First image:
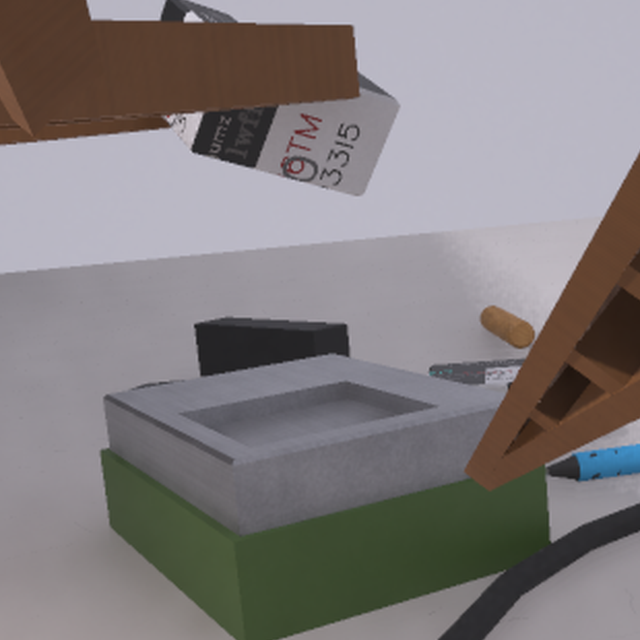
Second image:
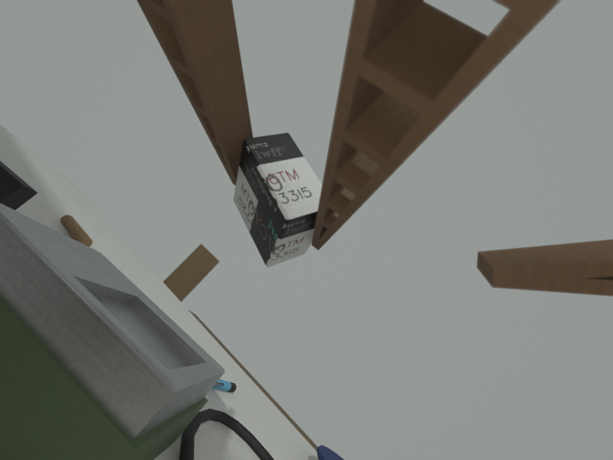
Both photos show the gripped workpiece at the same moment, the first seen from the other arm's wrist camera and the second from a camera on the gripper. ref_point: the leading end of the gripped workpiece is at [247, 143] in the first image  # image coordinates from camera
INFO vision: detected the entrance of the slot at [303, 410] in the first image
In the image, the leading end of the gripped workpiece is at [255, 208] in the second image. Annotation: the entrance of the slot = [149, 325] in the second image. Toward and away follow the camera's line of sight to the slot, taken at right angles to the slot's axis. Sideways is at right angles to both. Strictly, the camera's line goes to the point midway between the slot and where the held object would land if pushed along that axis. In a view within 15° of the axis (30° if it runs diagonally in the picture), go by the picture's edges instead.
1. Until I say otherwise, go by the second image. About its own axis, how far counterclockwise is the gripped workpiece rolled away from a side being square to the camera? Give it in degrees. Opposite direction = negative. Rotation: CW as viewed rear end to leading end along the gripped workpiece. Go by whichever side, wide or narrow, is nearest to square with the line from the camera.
-31
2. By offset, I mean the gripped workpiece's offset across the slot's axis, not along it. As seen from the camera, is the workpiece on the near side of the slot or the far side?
near
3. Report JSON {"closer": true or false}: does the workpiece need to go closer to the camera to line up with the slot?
{"closer": false}
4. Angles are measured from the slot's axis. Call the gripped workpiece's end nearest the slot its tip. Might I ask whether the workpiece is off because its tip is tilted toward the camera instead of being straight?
Yes
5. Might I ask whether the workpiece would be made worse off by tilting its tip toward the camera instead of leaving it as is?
Yes
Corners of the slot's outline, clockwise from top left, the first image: [177, 413], [345, 380], [440, 406], [249, 447]
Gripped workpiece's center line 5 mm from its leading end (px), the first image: [255, 120]
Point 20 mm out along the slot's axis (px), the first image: [294, 318]
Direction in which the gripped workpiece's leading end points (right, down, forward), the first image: [-0.37, 0.86, 0.35]
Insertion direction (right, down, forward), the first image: [0.10, 0.98, 0.16]
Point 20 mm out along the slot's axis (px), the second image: [190, 282]
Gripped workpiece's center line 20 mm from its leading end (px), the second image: [297, 197]
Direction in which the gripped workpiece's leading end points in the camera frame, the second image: [-0.83, 0.27, -0.48]
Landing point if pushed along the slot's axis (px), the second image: [141, 324]
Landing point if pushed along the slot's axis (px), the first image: [277, 415]
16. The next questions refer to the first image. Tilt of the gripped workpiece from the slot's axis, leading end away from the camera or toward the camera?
Away
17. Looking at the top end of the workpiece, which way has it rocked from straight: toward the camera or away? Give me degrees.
Toward the camera, 16°
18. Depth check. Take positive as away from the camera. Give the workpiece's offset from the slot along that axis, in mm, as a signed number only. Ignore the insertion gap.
-2.6
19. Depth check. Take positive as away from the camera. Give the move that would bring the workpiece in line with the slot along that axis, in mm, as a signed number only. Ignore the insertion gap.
+2.6
